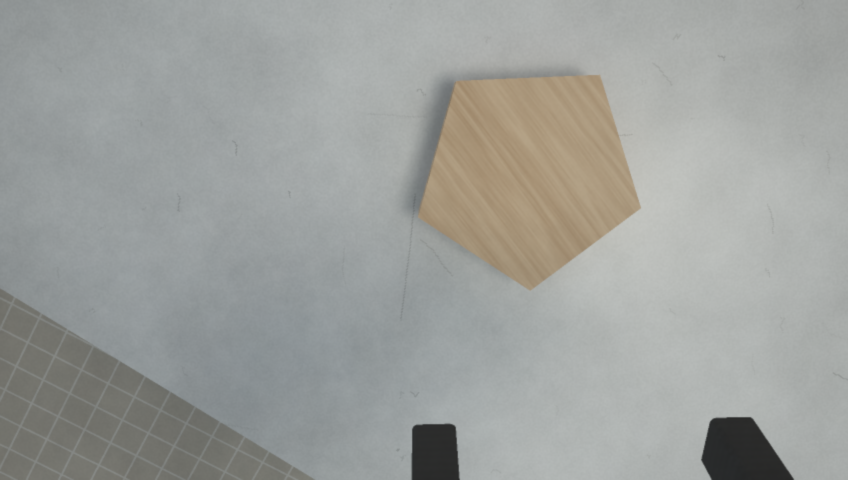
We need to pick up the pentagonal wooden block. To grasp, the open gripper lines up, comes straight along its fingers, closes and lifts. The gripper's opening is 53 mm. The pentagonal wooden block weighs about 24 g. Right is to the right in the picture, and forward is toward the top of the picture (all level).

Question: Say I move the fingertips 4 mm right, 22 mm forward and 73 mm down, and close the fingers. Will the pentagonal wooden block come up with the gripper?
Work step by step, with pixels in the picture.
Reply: Open fingertips: (458, 265) and (624, 261)
Their height above the table: 8 mm
Way in: clear.
The fingers overlap it by 7 mm from their tips.
They meet a corner or a slope.
That's too steep for friction to hold.
Answer: No.
